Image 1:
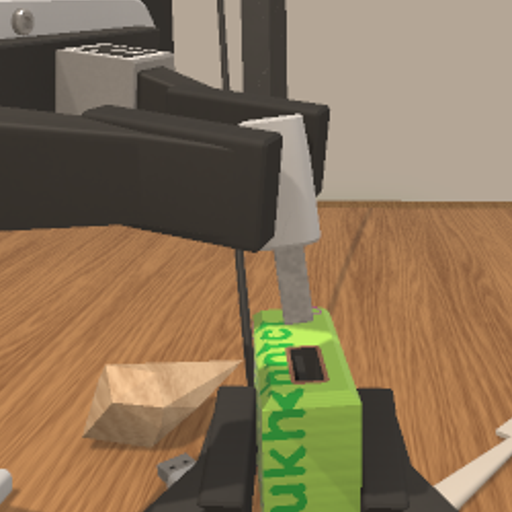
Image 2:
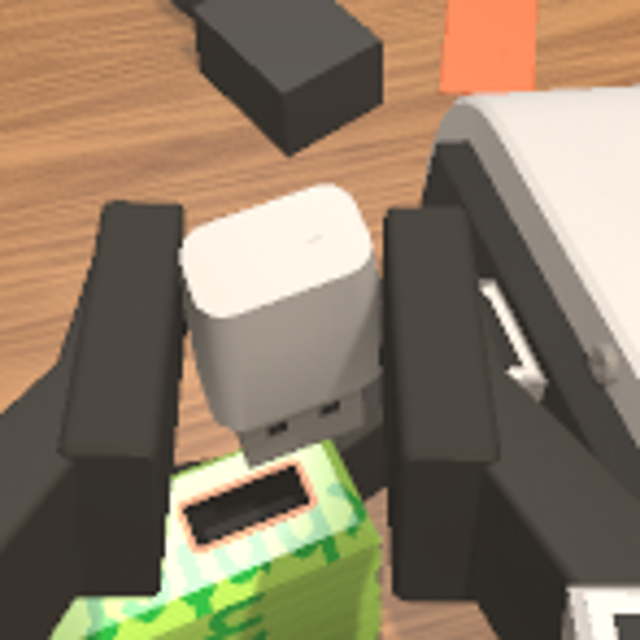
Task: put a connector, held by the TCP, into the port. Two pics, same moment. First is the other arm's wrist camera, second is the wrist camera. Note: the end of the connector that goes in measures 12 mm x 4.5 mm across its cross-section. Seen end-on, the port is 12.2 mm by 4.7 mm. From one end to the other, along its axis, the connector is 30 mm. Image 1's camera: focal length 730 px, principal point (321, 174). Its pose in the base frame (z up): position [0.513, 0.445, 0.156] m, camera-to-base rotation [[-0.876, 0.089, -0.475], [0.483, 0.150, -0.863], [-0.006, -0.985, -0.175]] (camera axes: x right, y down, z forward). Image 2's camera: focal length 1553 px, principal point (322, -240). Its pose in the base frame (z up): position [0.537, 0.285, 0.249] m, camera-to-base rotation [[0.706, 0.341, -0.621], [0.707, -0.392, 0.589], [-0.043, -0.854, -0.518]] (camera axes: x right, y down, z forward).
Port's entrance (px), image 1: (306, 363)
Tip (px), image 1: (298, 311)
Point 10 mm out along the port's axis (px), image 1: (305, 307)
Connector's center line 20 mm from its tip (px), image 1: (280, 186)
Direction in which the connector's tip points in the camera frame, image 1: [0.13, 0.98, 0.12]
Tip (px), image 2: (299, 427)
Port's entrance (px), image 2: (247, 505)
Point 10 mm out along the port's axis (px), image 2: (243, 442)
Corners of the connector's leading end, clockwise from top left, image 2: (234, 429), (349, 386), (365, 426), (248, 471)
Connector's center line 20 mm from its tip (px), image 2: (284, 315)
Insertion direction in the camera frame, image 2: [0.01, 0.86, 0.51]
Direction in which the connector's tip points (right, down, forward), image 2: [0.06, 0.77, 0.63]
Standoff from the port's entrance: 11.5 mm
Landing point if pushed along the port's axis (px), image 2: (302, 500)
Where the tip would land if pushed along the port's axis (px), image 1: (298, 379)

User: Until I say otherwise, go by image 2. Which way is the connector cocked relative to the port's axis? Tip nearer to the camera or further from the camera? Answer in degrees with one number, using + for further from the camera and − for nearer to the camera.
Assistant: 8

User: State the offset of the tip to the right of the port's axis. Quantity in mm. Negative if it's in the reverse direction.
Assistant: 5.6

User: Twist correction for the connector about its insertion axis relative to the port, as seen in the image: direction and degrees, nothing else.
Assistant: counterclockwise 4°

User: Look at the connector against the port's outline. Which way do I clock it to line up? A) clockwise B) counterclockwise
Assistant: B

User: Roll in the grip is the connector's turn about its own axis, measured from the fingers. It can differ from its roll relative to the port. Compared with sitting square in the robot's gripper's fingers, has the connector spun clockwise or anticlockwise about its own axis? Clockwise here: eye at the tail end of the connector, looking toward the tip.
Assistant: Anticlockwise

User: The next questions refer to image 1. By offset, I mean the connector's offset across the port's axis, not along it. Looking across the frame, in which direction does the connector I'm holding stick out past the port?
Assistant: To the left.

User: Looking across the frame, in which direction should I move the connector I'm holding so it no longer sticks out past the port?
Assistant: To the right.
